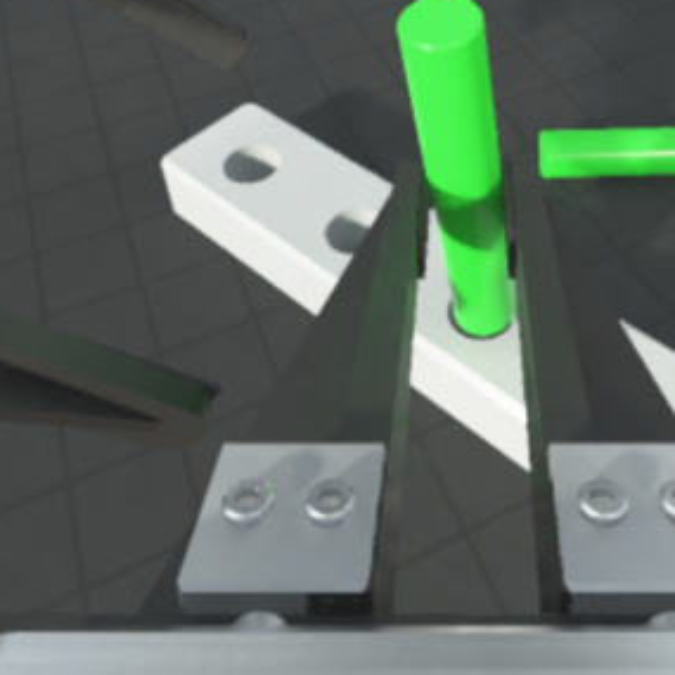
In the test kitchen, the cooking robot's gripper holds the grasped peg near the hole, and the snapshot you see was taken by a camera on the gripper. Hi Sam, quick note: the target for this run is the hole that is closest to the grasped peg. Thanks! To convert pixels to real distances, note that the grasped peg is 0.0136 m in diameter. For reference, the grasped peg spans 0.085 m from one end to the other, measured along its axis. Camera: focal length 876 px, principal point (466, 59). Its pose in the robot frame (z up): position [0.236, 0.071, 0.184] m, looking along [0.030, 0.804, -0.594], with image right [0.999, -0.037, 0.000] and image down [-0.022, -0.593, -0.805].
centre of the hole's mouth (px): (480, 311)
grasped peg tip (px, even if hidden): (484, 308)
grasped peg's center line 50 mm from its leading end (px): (462, 162)
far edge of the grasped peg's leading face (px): (485, 284)
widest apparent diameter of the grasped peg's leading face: 55 px
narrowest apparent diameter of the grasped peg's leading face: 48 px
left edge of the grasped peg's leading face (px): (457, 309)
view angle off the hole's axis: 38°
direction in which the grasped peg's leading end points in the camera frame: [0.10, 0.73, 0.67]
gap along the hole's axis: 4.2 mm
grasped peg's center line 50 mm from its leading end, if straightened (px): (488, 141)
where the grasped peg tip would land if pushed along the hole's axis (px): (484, 320)
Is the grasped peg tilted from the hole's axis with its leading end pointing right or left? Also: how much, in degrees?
right, 5°
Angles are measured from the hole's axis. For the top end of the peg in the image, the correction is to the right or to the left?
right
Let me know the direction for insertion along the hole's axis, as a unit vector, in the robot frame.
[0.00, 0.00, -1.00]
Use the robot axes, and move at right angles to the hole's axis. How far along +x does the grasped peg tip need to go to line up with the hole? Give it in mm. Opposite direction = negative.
-0.7
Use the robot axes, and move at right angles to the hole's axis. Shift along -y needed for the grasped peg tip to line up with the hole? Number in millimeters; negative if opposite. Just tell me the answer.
-2.5
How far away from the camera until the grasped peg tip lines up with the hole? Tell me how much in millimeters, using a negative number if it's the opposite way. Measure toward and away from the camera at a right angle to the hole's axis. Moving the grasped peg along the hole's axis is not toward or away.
2.5
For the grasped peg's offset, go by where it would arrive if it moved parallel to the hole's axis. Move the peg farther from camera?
Yes
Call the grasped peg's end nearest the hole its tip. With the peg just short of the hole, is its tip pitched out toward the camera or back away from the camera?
Back away from the camera
